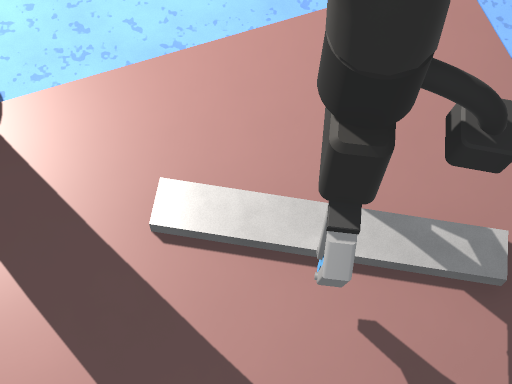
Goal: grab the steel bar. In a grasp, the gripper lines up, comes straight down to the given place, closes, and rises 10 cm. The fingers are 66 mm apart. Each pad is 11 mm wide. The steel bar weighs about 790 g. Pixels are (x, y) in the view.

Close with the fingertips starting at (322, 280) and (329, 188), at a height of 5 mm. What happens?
It's held firmly, and lifts cleanly.
